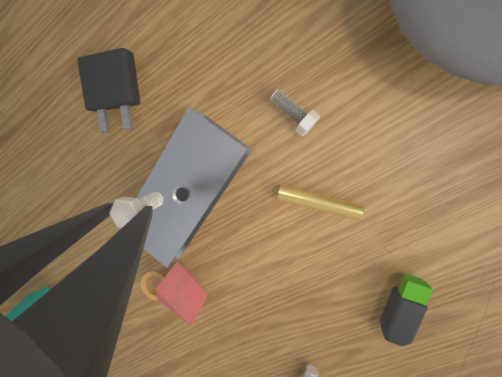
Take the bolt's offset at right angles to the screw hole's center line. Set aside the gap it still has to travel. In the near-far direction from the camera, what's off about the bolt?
It's too far from the camera.
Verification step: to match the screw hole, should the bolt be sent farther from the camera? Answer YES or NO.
NO
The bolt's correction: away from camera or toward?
Toward the camera.
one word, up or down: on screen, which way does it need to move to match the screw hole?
down
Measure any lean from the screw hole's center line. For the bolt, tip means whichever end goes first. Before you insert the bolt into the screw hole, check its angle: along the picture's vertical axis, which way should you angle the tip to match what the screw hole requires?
Down
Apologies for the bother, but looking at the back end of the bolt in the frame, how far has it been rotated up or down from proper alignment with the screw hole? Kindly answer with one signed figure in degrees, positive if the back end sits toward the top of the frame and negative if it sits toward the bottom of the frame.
-5°
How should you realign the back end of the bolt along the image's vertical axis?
Tilt it up
